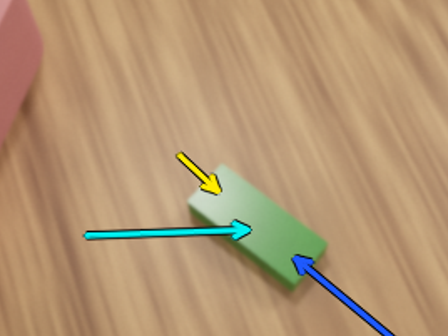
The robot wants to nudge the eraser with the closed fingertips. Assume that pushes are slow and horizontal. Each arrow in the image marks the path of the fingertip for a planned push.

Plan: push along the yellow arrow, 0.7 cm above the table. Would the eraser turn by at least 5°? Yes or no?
No
